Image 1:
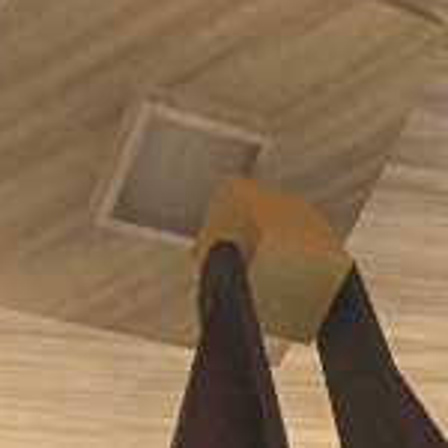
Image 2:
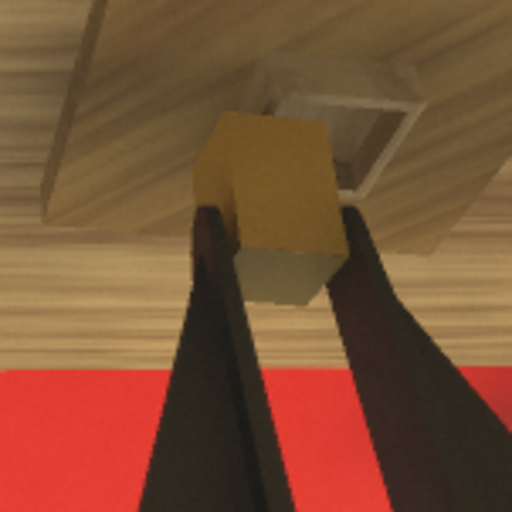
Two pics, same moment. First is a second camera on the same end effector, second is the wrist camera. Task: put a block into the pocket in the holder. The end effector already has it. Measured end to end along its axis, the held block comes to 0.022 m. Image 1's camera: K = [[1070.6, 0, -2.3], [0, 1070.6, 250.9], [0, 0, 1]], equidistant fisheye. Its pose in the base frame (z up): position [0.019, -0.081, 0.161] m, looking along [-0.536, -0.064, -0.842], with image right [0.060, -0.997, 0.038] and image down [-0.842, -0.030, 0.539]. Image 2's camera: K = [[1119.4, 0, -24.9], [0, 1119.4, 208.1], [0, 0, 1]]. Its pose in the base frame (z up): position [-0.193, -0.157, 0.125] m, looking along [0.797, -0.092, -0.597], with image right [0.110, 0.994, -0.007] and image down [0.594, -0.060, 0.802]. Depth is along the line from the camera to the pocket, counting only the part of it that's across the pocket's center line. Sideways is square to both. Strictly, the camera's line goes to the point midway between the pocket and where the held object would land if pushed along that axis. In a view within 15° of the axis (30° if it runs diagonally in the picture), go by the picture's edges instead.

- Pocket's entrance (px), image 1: (185, 182)
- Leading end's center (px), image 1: (248, 224)
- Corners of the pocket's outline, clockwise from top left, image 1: (151, 114), (262, 146), (216, 245), (109, 218)
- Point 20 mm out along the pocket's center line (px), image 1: (211, 251)
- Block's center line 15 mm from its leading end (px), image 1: (274, 269)
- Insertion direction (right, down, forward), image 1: [-0.04, -0.54, 0.84]
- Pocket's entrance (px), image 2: (321, 147)
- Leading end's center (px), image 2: (256, 146)
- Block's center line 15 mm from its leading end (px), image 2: (268, 235)
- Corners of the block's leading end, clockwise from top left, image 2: (223, 110), (325, 121), (286, 178), (191, 169)
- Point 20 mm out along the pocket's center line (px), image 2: (346, 258)
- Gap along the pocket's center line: 3.2 mm
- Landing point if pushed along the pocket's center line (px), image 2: (253, 129)
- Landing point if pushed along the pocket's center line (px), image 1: (243, 213)

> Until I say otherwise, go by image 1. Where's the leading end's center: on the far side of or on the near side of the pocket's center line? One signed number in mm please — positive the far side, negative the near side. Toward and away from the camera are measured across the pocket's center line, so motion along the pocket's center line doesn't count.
9.7

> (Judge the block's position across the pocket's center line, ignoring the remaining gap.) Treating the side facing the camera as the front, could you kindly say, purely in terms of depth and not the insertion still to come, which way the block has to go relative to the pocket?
Toward the front

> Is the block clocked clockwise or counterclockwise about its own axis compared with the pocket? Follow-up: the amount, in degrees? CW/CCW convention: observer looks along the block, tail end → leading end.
Clockwise, 1.1°

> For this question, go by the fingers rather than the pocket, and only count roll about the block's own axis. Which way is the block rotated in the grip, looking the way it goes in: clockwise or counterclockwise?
clockwise

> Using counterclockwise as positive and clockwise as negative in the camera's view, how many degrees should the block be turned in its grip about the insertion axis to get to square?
+8.1°

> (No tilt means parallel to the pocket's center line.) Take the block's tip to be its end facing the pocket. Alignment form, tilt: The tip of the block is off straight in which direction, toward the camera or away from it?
The tip is off straight by 3.5° away from the camera.

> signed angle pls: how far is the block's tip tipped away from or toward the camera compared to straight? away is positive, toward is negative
+3.5°
